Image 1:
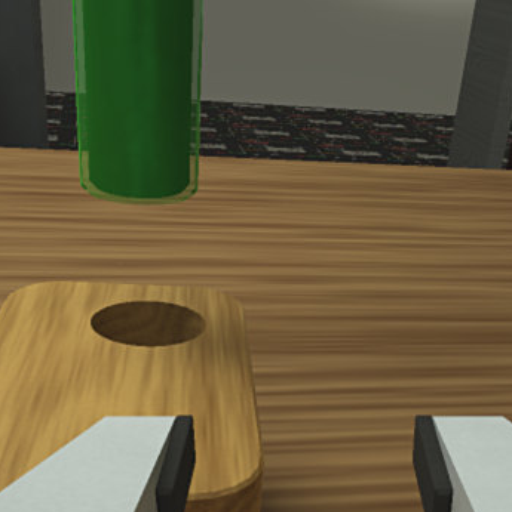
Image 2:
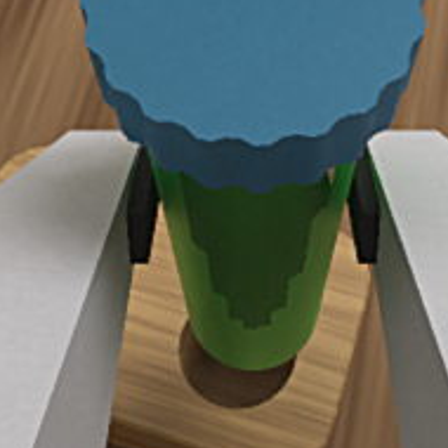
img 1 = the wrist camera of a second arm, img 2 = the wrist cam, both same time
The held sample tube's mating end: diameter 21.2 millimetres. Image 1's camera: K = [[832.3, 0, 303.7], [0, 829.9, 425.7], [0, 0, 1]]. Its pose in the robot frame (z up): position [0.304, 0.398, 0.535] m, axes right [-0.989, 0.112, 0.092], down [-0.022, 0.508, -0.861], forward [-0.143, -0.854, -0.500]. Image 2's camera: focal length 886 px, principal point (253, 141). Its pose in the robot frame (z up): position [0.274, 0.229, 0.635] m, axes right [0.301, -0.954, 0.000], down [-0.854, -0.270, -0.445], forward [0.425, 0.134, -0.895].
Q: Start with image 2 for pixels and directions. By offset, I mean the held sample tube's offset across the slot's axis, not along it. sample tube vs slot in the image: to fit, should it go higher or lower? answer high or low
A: low
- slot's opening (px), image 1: (148, 322)
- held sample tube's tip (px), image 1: (139, 190)
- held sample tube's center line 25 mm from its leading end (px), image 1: (138, 42)
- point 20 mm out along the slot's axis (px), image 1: (148, 222)
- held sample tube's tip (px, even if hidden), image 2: (253, 306)
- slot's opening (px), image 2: (237, 347)
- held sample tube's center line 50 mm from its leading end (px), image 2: (253, 182)
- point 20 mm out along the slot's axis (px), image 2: (235, 319)
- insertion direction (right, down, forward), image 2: [0.00, 0.45, 0.90]
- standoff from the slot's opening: 25.2 mm
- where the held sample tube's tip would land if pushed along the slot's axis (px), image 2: (253, 343)
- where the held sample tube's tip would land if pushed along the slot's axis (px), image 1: (140, 317)
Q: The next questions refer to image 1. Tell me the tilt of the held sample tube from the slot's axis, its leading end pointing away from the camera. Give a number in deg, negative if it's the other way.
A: 0
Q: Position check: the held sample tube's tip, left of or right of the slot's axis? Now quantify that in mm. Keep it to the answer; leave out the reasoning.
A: left, 1.6 mm
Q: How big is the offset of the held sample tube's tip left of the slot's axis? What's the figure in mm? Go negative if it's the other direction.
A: 1.6
